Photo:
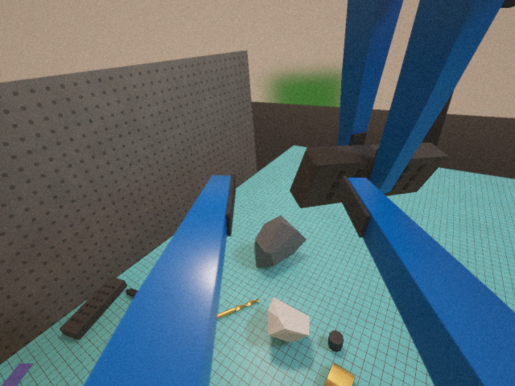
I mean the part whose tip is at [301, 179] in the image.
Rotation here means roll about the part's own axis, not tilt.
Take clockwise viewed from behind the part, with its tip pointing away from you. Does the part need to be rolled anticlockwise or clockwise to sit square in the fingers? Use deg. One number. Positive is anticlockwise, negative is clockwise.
-10
